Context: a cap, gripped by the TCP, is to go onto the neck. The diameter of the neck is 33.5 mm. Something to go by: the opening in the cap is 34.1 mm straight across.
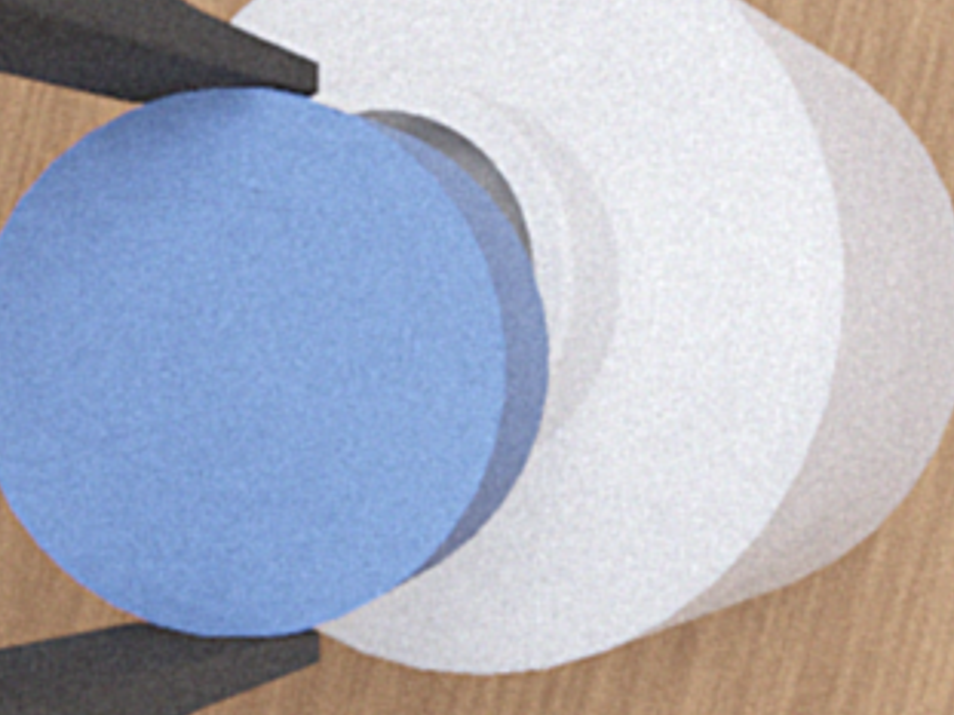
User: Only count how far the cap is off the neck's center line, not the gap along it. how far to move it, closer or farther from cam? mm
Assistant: farther, 0.7 mm
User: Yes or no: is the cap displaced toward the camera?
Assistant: Yes
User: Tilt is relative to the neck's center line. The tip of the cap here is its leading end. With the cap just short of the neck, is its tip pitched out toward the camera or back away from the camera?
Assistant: Back away from the camera
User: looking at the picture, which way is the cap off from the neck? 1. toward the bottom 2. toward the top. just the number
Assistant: 1
